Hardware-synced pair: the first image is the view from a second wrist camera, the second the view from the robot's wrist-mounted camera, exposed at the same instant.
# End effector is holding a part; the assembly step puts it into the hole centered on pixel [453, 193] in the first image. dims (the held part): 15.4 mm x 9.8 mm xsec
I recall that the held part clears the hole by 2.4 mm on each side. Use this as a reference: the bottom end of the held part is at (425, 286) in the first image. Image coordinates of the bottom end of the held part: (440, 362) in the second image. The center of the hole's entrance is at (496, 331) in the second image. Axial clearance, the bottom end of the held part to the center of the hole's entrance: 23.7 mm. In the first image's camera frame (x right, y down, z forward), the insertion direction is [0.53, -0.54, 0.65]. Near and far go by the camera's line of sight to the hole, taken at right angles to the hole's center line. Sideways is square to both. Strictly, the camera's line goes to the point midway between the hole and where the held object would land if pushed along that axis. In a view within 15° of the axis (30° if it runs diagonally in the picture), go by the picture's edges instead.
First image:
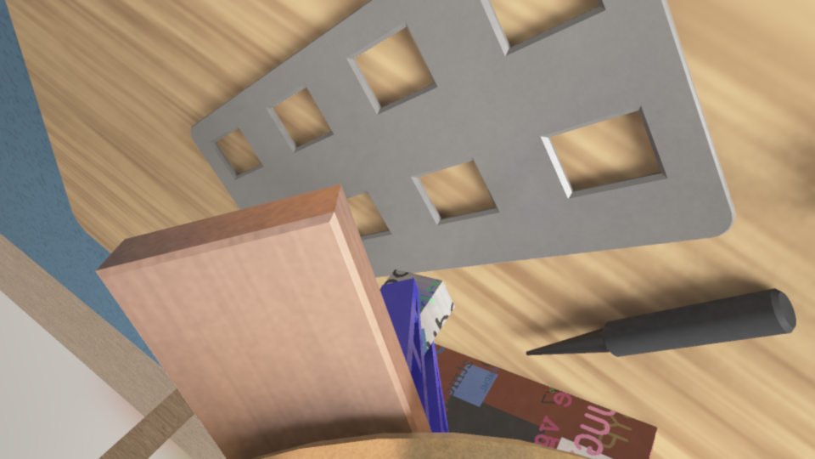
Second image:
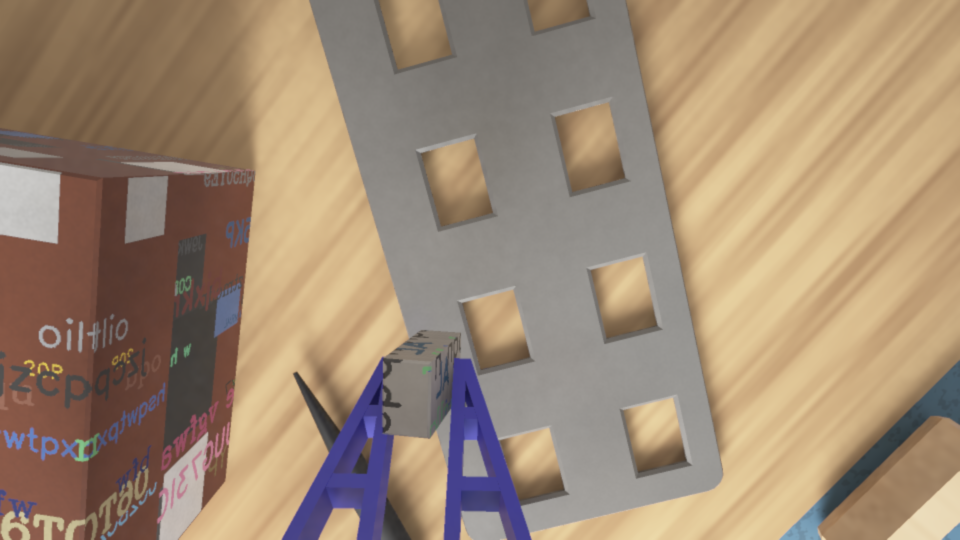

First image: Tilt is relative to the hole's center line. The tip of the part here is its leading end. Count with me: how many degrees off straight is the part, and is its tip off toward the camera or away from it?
10.0 degrees, toward the camera.
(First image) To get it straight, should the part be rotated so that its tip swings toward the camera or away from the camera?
Away from the camera
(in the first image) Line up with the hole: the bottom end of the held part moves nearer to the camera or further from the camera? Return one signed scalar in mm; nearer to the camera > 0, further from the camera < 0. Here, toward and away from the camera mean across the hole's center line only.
8.8
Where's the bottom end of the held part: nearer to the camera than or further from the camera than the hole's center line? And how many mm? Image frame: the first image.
further, 8.8 mm
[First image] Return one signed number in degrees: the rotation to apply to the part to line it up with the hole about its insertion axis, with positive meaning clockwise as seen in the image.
-16.0
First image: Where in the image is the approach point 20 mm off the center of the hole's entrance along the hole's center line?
(415, 233)
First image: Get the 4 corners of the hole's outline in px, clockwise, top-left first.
(415, 178), (471, 162), (494, 209), (438, 221)
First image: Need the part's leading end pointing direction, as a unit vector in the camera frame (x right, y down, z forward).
[0.53, -0.68, 0.51]
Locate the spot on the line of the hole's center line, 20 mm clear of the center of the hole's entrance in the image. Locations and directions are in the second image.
(498, 354)
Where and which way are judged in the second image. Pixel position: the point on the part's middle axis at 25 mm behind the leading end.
(409, 395)
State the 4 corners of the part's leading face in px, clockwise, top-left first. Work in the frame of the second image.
(423, 331), (459, 334), (458, 393), (422, 390)
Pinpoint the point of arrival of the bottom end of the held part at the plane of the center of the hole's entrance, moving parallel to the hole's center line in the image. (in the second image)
(446, 334)
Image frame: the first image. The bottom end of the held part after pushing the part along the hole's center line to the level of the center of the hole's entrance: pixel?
(467, 236)
